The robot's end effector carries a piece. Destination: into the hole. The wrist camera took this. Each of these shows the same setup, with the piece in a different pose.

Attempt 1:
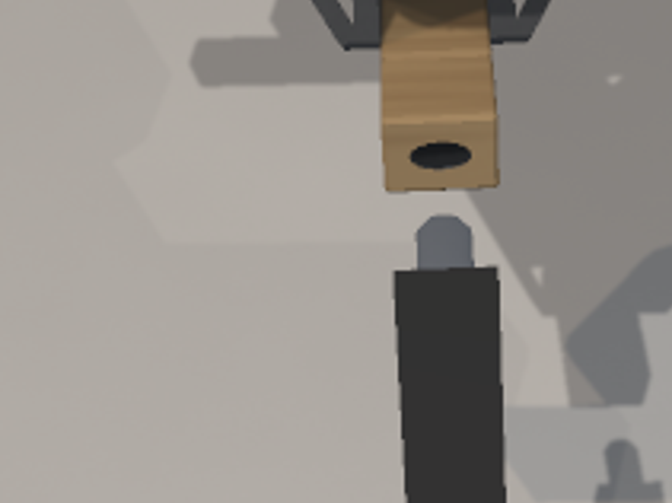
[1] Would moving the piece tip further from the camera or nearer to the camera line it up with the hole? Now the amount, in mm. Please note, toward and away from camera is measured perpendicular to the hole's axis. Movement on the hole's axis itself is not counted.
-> 0.0 mm
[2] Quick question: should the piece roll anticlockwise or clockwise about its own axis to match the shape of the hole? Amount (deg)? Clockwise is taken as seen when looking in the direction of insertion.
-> 0°
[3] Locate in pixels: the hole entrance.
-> x=440, y=156
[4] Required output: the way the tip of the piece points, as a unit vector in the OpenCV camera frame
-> [-0.03, -0.60, 0.80]

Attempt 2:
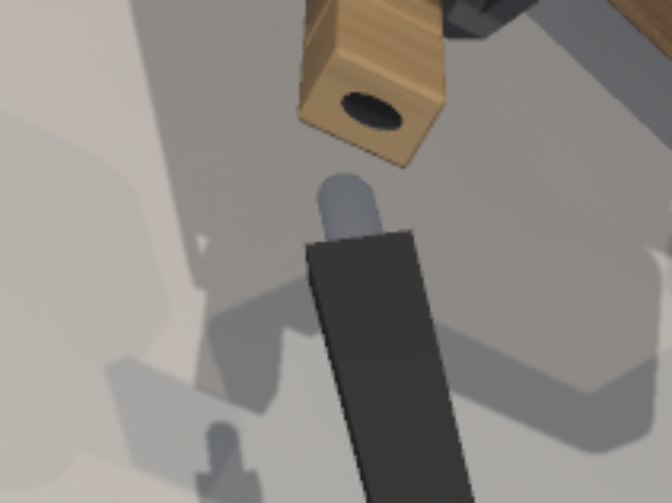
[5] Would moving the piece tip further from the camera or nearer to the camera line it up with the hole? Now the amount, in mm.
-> nearer, 3.9 mm
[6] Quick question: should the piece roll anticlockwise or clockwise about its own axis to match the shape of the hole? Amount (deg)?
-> clockwise, 31°
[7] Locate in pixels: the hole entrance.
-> x=371, y=112
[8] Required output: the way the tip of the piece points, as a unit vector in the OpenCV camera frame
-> [-0.19, -0.67, 0.72]

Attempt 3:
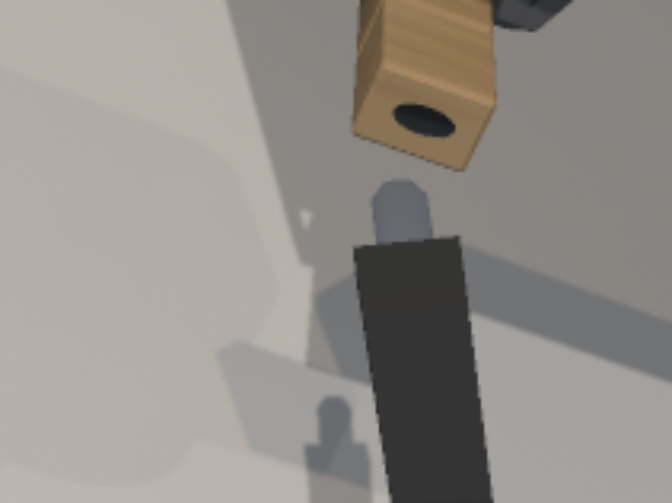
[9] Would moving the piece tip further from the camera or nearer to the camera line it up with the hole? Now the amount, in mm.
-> nearer, 3.4 mm
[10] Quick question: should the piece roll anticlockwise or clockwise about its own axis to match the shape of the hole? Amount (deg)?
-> clockwise, 26°
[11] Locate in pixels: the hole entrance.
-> x=423, y=120
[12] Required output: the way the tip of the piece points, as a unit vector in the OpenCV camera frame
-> [-0.11, -0.66, 0.75]

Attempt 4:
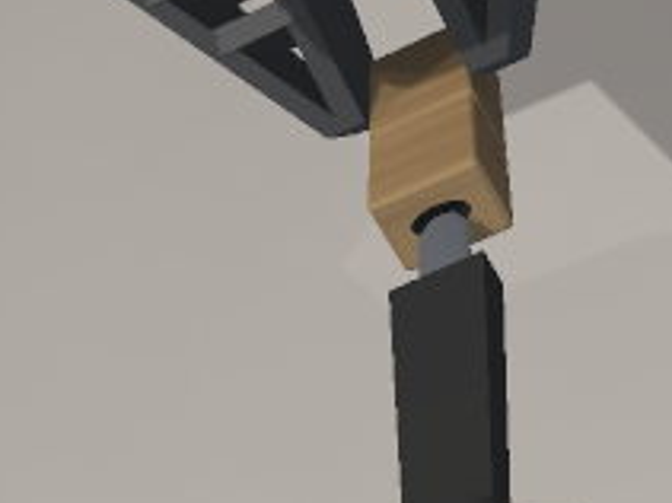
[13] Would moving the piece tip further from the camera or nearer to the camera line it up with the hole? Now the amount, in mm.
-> nearer, 0.1 mm
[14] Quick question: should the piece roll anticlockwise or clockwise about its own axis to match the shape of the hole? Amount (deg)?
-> 0°
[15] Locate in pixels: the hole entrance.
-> x=441, y=218
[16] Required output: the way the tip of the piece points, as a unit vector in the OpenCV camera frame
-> [-0.04, -0.60, 0.80]

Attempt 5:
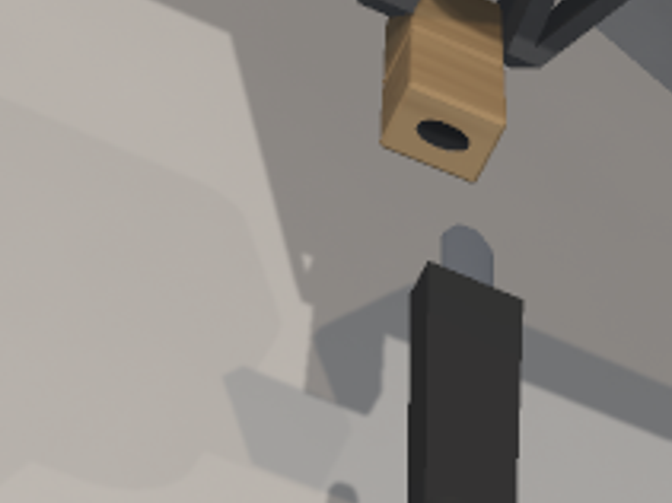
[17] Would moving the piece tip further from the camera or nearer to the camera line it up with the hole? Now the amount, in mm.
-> further, 3.4 mm
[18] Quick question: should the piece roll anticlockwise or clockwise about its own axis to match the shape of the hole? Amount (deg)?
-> 0°
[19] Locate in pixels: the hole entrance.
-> x=443, y=135
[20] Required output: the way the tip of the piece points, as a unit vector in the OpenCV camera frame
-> [0.01, -0.58, 0.82]

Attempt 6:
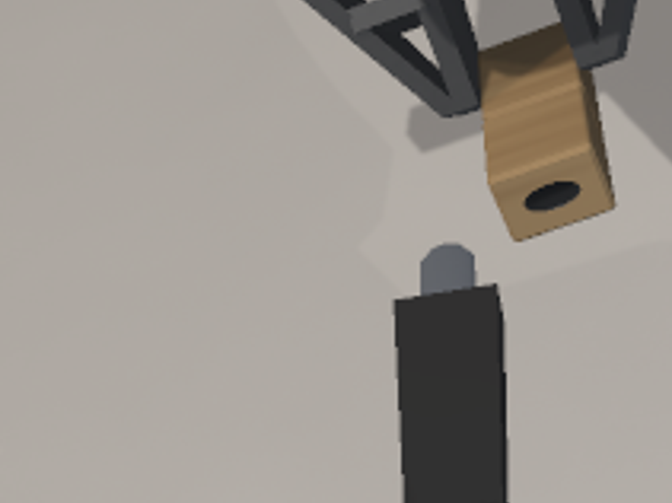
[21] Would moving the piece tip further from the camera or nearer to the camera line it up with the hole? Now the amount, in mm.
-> further, 4.5 mm
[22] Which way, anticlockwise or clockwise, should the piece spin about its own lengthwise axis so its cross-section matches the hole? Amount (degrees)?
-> anticlockwise, 12°
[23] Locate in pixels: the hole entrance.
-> x=552, y=196
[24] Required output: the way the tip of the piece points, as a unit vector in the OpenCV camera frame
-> [-0.03, -0.55, 0.84]

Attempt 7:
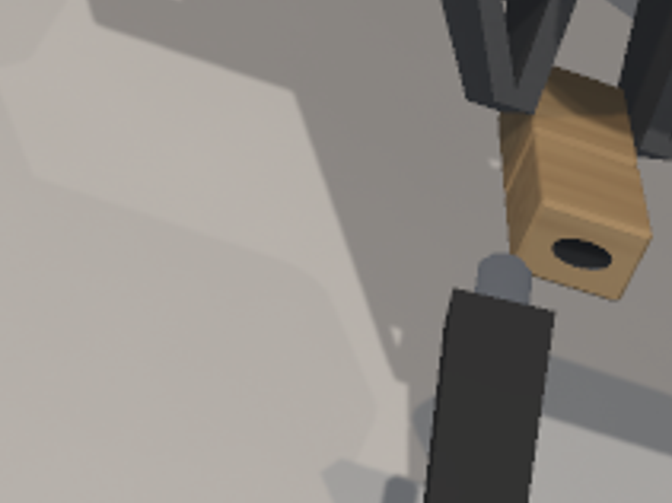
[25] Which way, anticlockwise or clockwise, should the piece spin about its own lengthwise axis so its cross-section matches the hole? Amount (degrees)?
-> clockwise, 9°
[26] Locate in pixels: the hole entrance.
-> x=581, y=254
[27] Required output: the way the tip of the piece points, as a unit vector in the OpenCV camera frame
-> [0.08, -0.53, 0.85]

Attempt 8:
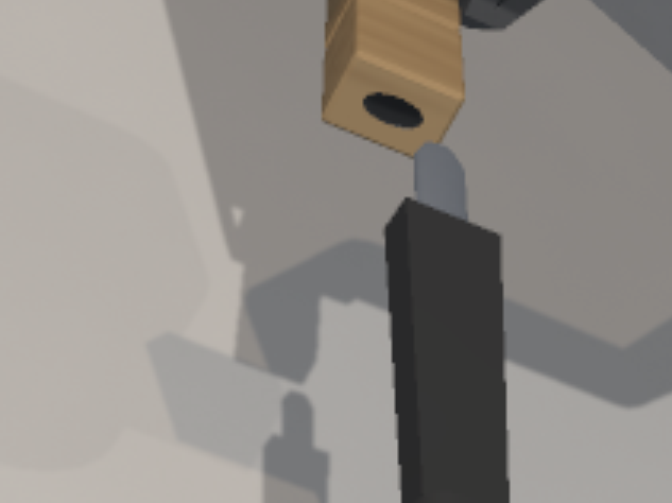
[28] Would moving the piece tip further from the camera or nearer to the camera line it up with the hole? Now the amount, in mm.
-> further, 0.3 mm
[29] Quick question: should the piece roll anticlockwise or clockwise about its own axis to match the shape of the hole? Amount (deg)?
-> anticlockwise, 2°
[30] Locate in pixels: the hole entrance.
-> x=393, y=110
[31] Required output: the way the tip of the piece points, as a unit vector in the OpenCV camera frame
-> [-0.04, -0.72, 0.70]
